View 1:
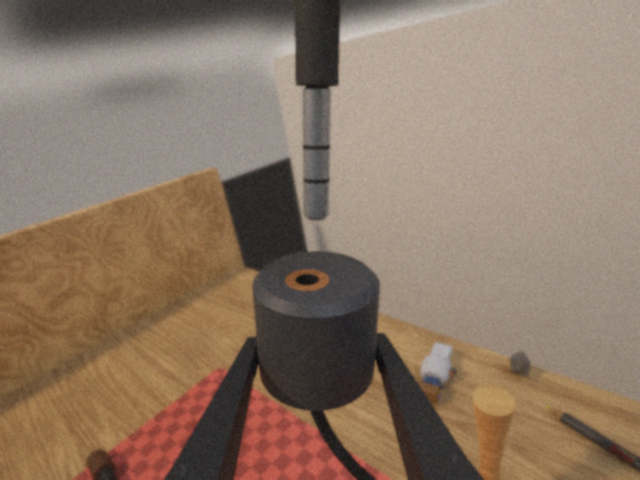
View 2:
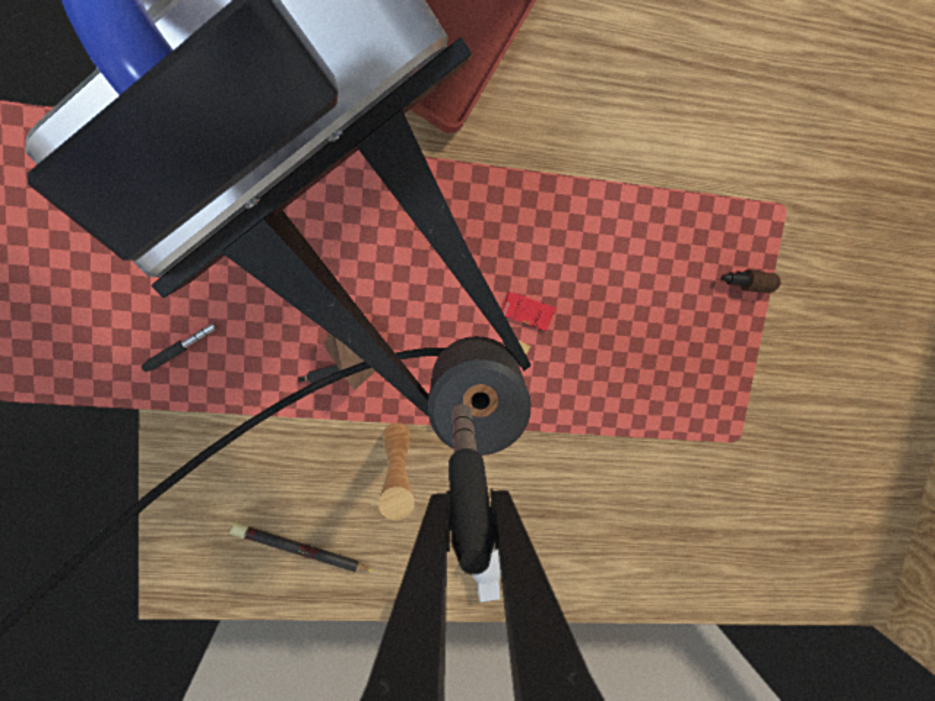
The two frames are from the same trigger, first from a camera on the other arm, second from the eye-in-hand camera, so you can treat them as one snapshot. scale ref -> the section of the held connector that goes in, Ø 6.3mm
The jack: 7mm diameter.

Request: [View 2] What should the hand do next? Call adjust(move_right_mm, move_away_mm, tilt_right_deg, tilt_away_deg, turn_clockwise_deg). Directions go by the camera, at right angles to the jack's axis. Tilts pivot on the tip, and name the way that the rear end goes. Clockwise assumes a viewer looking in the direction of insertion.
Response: adjust(6.6, 5.7, -1, -4, 0)
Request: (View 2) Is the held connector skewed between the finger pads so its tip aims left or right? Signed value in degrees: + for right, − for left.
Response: -1
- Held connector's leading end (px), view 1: (316, 218)
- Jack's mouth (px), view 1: (307, 279)
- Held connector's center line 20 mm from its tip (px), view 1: (316, 133)
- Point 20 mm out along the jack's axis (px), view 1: (306, 213)
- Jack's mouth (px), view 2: (480, 400)
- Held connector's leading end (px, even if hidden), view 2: (461, 411)
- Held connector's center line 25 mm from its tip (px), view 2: (465, 453)
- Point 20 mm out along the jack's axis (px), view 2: (483, 424)
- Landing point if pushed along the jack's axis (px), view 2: (461, 387)
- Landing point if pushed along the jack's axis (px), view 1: (316, 294)
